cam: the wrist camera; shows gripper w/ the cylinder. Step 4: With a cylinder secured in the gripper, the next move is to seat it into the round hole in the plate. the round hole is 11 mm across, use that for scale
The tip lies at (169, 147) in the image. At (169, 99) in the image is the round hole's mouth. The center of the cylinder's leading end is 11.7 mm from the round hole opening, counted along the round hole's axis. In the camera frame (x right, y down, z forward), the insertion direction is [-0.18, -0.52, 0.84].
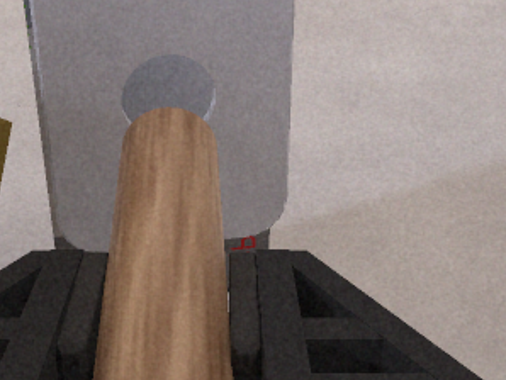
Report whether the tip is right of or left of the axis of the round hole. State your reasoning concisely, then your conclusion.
Tip at (169, 147), round hole at (169, 99)
Gap along the axis ≈ 11.7 mm
Pushed straight in, it lands at (156, 102)
Its miss has a component of 13.1 px left
Scale that way ≈ 8.64 px/mm
Offset = 13.1 / 8.64 = 1.5 mm
Final answer: left
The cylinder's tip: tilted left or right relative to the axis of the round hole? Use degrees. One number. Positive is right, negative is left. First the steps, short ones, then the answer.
Tip at (169, 147)
30 mm back along its center line: (164, 333)
If it were straight, that would be at (222, 325)
The difference has a component of 57.4 px left
At about 13.15 px/mm, that's 57.4 / 13.15 = 4.4 mm
Its rear end leans asin(4.4 / 30) = 8° that way, so its tip points right
Final answer: 8
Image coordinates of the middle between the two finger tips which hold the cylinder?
(170, 293)
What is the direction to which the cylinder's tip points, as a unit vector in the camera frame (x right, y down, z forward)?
[-0.04, -0.54, 0.84]
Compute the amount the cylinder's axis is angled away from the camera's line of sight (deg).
28
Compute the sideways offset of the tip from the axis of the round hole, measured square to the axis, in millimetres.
1.5
